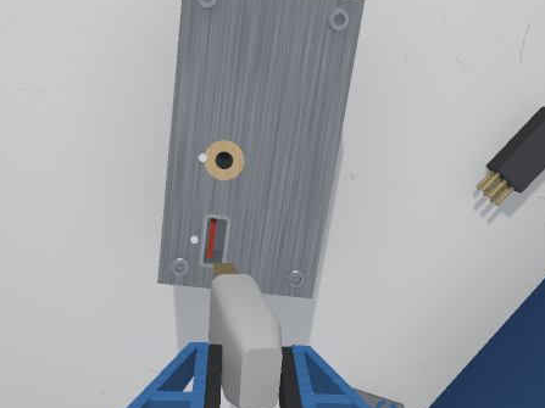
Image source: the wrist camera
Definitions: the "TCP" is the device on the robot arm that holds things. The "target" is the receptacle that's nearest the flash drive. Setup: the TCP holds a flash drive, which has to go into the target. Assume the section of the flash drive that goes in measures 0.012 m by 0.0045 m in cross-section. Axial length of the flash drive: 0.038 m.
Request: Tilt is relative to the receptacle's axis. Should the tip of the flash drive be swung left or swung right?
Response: It should be swung right.

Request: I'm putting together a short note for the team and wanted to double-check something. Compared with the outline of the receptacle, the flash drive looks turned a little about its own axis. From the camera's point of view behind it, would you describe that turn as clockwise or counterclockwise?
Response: Counterclockwise

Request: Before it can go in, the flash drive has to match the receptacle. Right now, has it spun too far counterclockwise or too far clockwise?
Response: counterclockwise

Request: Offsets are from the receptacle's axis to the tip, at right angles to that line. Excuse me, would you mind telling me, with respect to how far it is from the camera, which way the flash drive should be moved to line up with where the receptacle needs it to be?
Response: Nearer the camera

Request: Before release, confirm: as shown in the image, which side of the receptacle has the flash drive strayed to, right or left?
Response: Right

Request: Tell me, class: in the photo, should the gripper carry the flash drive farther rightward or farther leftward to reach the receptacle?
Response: It should carry it farther leftward.

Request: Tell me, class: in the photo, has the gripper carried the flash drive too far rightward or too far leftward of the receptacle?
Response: It has carried it too far rightward.
